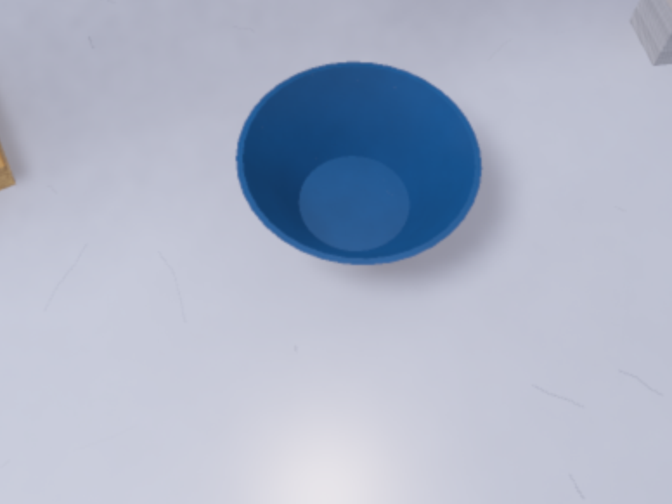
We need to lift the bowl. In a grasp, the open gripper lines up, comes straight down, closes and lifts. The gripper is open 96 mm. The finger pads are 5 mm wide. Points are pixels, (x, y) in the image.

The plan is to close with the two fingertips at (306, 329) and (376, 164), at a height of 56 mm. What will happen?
The fingers miss it, and close on air.
